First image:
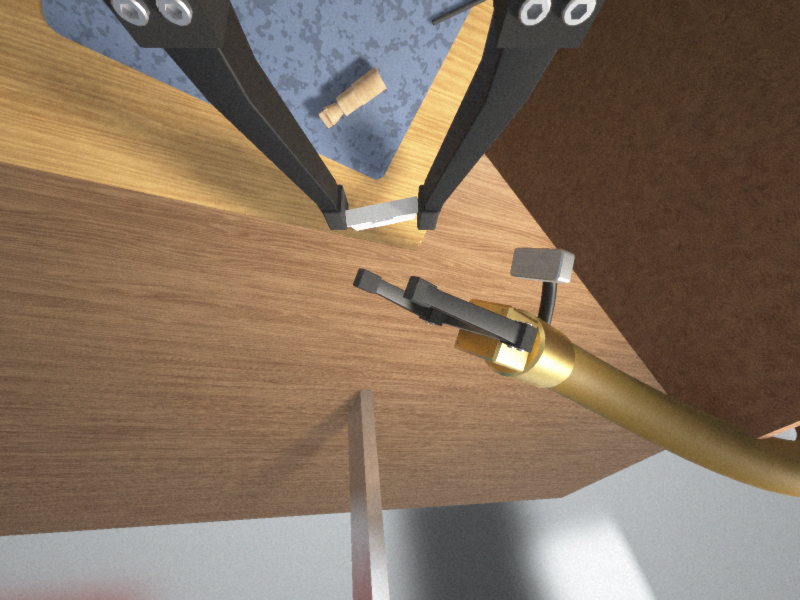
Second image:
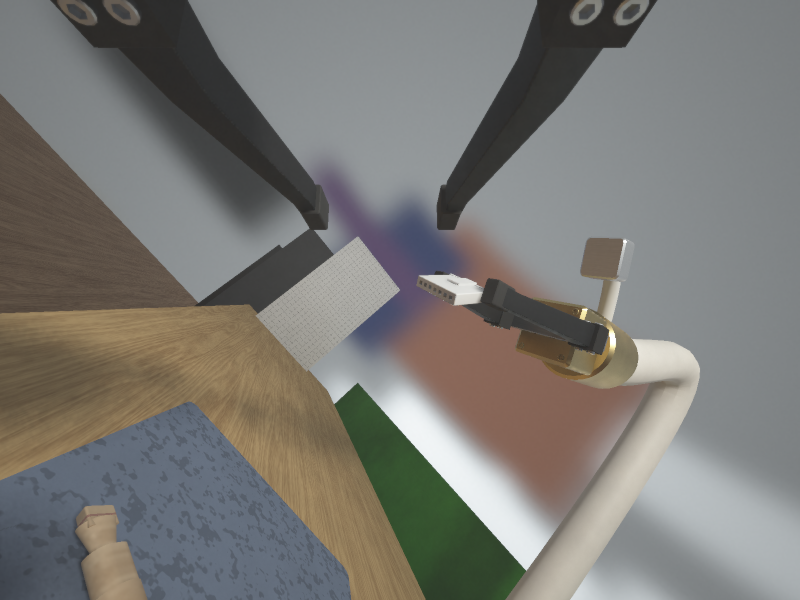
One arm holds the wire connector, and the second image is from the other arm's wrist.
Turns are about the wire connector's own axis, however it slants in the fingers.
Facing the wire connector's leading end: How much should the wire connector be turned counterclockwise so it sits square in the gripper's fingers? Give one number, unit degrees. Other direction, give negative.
11

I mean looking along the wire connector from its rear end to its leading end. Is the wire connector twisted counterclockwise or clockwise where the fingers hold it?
counterclockwise
